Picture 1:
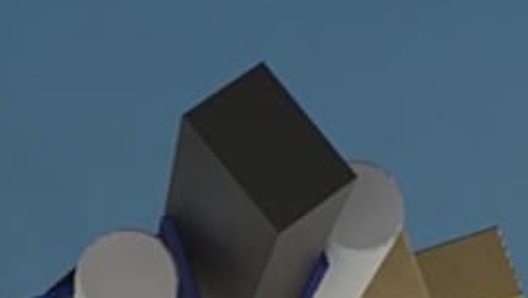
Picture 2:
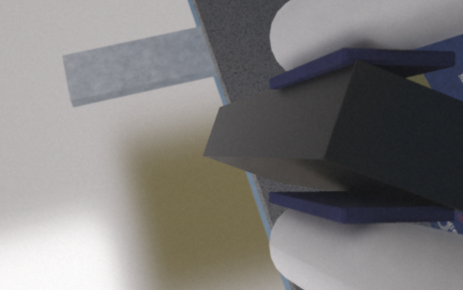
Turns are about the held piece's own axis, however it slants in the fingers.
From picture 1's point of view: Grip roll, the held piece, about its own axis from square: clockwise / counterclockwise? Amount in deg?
19 degrees counterclockwise

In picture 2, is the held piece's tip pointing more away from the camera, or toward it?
away

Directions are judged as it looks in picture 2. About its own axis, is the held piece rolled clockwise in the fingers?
yes
